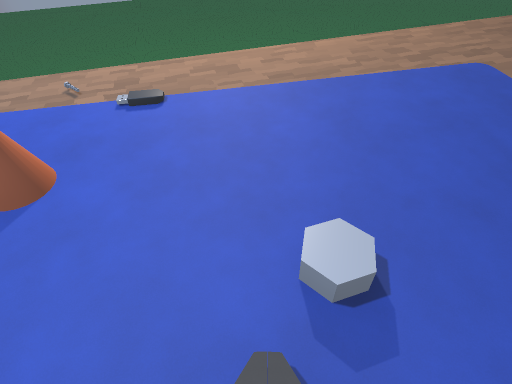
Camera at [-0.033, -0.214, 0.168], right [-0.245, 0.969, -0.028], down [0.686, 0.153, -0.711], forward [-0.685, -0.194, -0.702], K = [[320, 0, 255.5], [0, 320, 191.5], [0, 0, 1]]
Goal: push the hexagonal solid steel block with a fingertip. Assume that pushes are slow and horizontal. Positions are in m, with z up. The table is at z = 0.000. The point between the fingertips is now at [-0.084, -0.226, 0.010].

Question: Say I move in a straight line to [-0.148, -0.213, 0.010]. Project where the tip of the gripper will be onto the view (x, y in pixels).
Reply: [313, 247]

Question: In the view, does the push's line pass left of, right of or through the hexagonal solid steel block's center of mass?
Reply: Left of it

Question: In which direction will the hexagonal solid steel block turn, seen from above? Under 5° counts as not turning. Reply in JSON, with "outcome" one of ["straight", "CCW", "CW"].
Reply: {"outcome": "CW"}
